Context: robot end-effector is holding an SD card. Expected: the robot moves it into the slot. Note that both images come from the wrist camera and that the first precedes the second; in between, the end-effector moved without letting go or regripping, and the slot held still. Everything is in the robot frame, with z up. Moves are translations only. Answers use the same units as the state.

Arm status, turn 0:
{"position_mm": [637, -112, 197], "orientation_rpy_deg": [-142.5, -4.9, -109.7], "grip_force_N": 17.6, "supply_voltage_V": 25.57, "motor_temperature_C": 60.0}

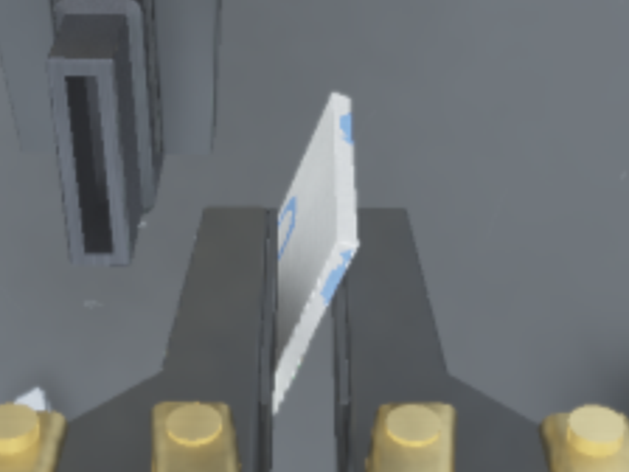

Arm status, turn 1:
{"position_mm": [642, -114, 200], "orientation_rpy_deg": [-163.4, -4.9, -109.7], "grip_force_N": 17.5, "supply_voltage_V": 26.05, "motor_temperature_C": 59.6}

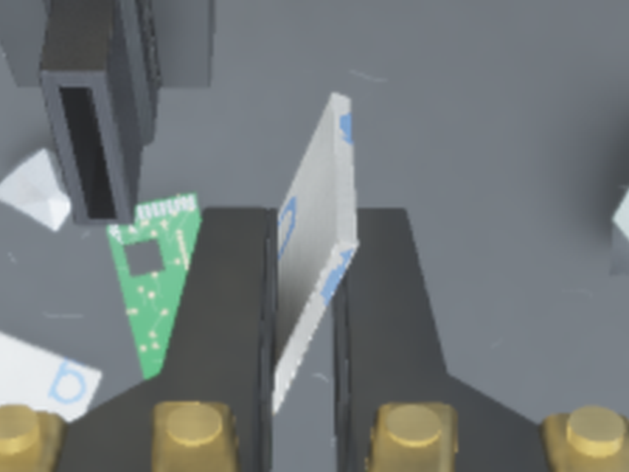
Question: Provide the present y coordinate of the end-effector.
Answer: -114 mm
